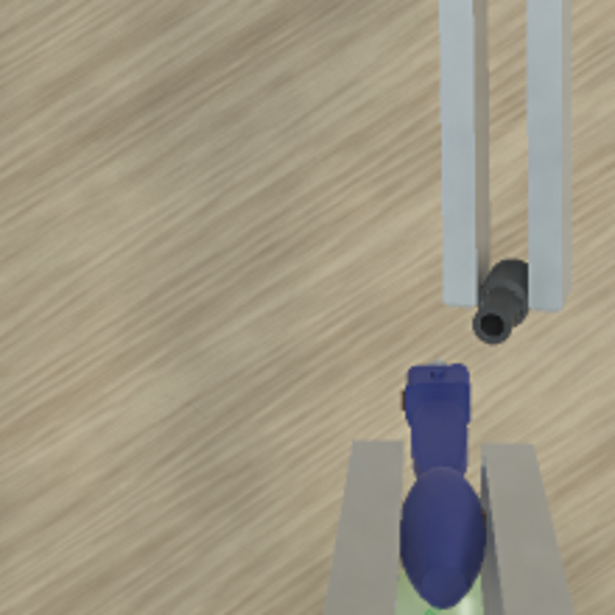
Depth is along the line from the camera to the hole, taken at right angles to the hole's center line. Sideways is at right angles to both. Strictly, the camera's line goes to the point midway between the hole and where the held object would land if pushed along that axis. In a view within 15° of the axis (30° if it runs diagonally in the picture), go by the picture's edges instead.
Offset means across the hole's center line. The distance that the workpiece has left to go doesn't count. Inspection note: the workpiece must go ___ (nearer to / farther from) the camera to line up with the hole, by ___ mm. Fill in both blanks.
Nearer to, 3 mm

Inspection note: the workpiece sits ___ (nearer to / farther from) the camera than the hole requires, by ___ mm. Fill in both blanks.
Farther from, 3 mm

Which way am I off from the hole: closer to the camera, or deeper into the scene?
Deeper into the scene.

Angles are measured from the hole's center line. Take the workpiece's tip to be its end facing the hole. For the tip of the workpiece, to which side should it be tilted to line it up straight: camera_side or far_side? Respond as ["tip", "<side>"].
["tip", "camera_side"]

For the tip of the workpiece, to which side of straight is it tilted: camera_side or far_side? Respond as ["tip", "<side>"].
["tip", "far_side"]

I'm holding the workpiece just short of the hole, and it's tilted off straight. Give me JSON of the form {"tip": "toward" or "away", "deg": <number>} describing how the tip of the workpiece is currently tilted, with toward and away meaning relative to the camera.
{"tip": "away", "deg": 14}

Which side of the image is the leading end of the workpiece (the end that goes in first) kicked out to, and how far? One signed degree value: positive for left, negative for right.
9°

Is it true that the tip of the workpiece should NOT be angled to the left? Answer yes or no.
yes

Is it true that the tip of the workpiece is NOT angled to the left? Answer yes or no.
no

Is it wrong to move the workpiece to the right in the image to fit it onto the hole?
No
